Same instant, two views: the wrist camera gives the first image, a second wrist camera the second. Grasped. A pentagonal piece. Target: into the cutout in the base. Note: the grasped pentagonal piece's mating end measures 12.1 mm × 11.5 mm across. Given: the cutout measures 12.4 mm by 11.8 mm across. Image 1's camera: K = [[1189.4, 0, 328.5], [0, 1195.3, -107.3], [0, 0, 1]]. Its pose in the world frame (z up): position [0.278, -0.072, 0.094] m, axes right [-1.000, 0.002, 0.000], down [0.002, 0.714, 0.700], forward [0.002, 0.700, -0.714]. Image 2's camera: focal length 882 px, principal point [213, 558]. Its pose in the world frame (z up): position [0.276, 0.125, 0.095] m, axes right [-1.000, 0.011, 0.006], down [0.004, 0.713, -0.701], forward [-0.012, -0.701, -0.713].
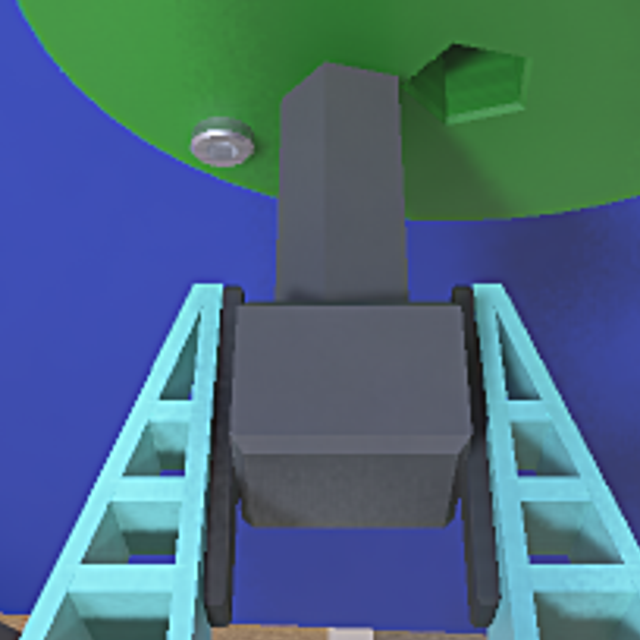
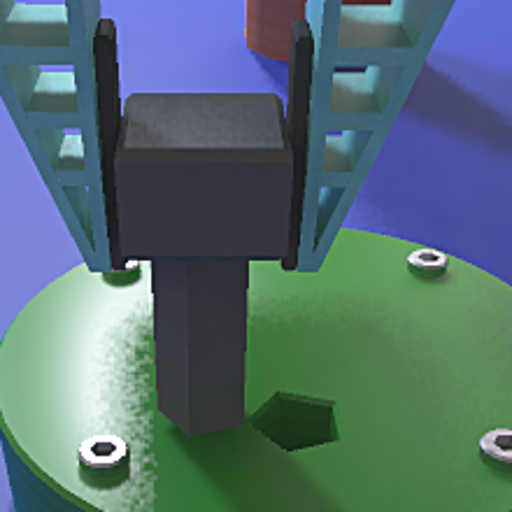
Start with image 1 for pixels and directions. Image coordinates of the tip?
[345, 98]

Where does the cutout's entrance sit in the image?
[471, 85]

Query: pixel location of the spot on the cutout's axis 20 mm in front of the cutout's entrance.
[490, 268]

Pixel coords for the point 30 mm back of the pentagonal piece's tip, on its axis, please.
[348, 399]

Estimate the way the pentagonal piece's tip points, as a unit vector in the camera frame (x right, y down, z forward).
[0.00, -0.70, 0.71]

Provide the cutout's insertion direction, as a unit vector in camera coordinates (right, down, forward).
[0.00, -0.70, 0.71]

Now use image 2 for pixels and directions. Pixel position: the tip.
[204, 409]

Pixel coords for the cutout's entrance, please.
[298, 420]

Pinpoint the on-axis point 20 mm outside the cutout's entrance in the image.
[310, 285]

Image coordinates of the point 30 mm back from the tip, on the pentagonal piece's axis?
[204, 187]

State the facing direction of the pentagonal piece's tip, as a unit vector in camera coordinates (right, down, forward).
[-0.01, 0.70, 0.71]

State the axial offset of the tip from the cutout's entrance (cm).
0.18 cm

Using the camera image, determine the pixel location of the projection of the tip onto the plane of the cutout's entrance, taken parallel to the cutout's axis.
[204, 419]

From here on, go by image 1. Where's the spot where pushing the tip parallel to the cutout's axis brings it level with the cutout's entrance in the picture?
[344, 84]

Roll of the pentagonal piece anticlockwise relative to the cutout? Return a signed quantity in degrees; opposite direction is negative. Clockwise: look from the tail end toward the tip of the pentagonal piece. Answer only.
-1.2

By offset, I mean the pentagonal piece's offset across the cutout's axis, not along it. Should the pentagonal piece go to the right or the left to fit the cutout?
It should go to the right.

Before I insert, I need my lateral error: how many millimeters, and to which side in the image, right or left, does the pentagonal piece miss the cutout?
12.8 mm, left

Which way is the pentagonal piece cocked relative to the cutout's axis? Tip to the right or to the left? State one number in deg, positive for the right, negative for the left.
0.0

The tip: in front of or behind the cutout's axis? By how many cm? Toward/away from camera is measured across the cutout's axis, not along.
In front, 0.12 cm
